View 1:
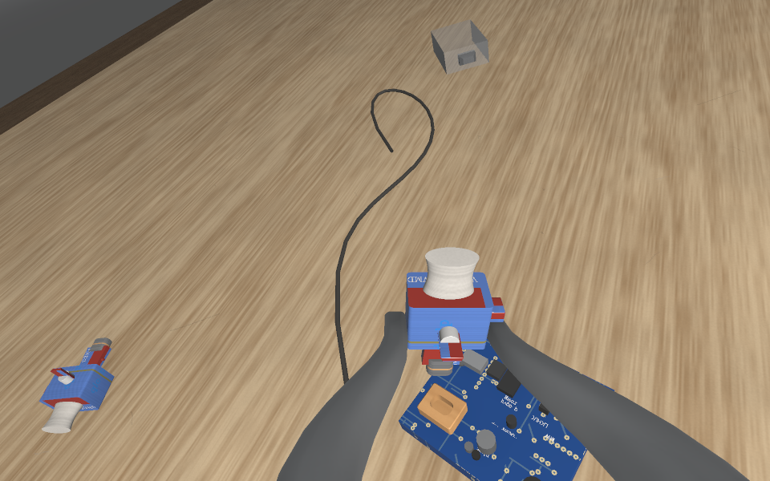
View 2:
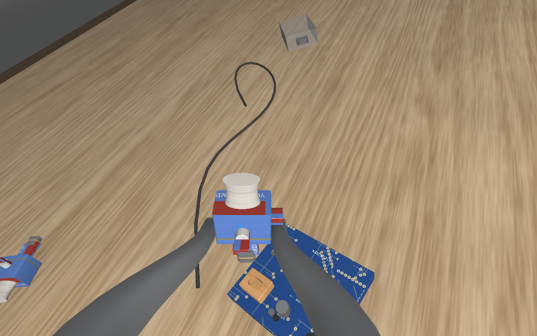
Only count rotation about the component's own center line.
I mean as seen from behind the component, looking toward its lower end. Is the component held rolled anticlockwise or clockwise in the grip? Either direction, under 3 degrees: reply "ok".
ok
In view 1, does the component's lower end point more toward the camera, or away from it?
away
